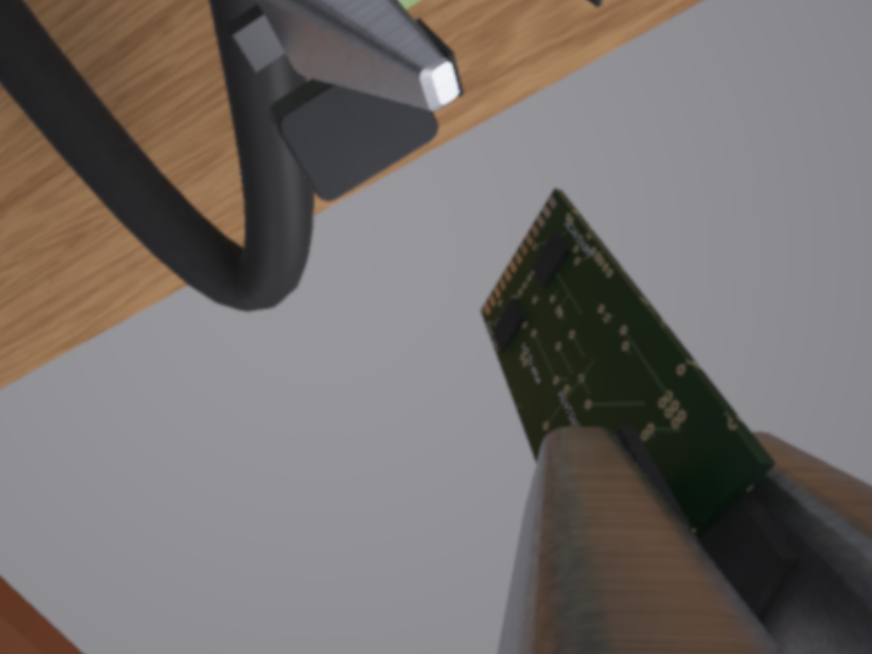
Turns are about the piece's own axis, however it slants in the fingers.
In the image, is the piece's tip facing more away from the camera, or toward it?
Away

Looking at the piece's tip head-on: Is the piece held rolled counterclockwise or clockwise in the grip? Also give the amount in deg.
Counterclockwise, 19.2°

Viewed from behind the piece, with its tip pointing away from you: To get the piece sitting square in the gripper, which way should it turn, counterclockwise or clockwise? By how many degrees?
Counterclockwise, 19.2°
